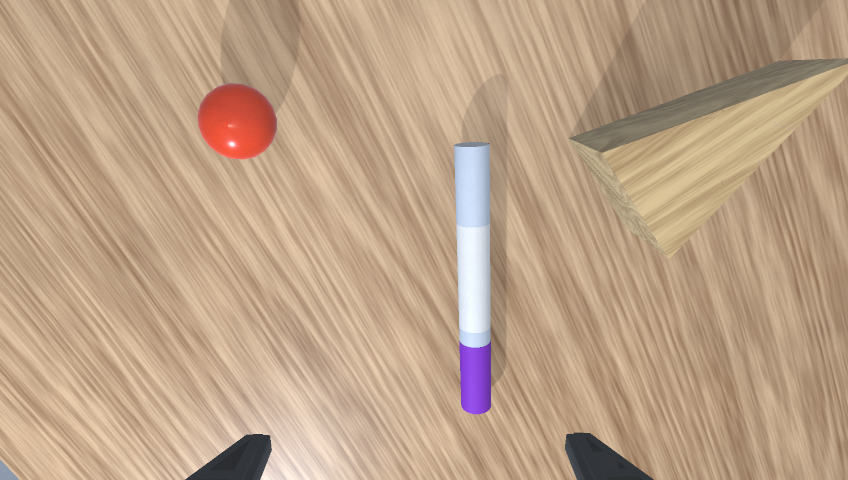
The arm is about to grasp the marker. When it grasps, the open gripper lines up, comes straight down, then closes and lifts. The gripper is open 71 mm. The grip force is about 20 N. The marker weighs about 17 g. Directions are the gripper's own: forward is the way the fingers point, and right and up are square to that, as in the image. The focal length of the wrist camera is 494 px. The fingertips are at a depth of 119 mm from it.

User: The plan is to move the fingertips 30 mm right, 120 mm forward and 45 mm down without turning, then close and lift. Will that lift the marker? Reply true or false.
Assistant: false

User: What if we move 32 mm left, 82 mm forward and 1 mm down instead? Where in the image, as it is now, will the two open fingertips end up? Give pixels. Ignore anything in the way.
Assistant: (249, 297) and (427, 297)
